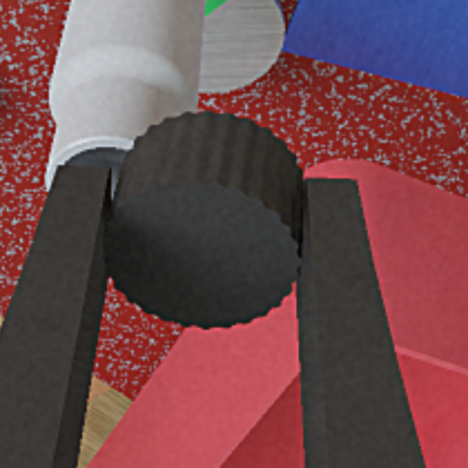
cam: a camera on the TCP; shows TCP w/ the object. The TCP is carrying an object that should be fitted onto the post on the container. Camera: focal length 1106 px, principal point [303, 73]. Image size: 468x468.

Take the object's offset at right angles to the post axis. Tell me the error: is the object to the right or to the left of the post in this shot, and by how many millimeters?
To the right, 14 millimeters

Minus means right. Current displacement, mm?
-14 mm

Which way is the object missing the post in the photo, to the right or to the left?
It's missing it to the right.

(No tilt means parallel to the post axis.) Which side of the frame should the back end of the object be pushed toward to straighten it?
Right

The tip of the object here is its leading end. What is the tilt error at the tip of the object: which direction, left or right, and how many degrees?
Right, 5°

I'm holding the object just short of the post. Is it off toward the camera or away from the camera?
It's off toward the camera.

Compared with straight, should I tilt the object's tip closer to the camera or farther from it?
Closer to the camera.
